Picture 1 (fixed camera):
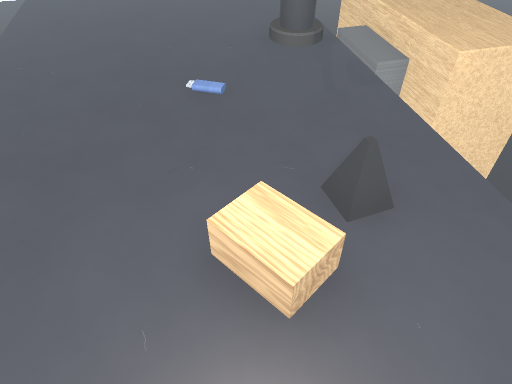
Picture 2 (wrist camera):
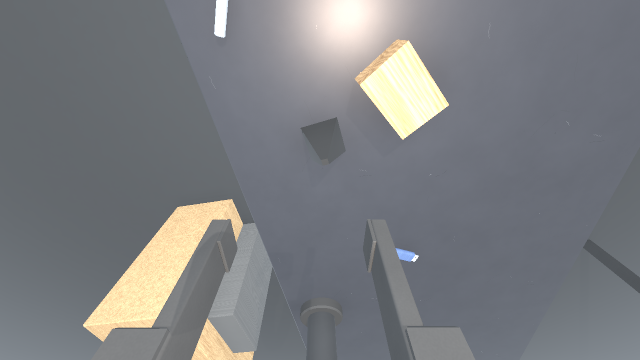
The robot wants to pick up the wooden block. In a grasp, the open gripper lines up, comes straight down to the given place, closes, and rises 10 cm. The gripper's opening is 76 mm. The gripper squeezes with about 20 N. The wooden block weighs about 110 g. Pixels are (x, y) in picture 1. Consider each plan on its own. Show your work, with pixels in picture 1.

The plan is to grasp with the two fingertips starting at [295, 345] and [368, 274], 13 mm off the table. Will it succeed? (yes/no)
Way in: clear.
Between the pads: nothing. They close 7 mm to the side of it.
Answer: no

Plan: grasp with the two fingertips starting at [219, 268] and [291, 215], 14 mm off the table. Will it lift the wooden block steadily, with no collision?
Way in: clear.
The fingers overlap it by 26 mm from their tips.
Width at the pads: 59 mm
Once gripped, the pads press on it head-on.
Weight: about 110 g
Center of mass: [274, 244], 14 mm horizontally from the middle of where it's gripped
The pads can hold that.
Answer: Yes
